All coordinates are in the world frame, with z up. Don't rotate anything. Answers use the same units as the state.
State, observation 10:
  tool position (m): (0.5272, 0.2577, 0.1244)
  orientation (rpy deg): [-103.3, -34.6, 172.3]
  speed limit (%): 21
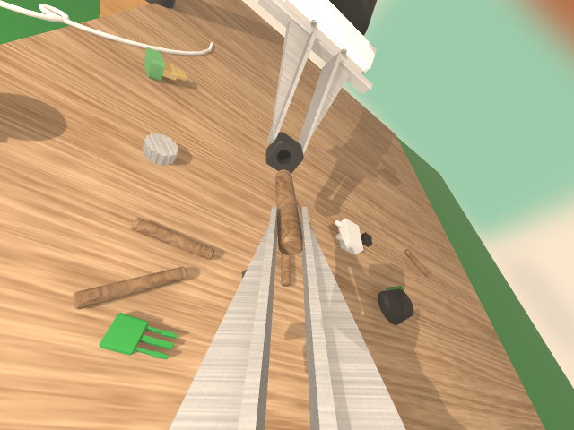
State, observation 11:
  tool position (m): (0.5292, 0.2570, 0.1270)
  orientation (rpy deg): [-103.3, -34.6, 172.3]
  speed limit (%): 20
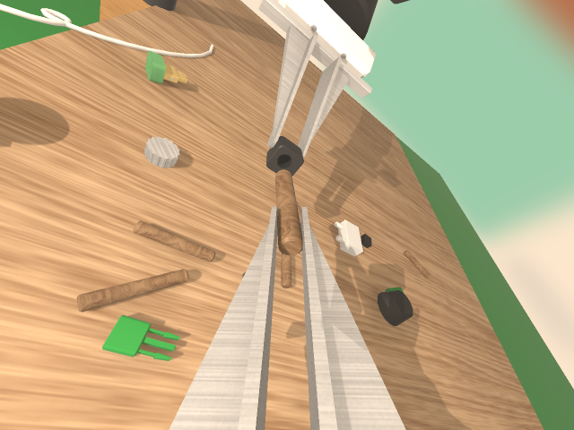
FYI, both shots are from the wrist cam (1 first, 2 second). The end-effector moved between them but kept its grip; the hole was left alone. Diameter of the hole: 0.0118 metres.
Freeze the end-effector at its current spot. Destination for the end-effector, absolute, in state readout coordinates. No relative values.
(0.5292, 0.2570, 0.1270)
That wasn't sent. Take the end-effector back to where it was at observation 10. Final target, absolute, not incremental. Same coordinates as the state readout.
(0.5272, 0.2577, 0.1244)
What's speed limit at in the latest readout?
20%
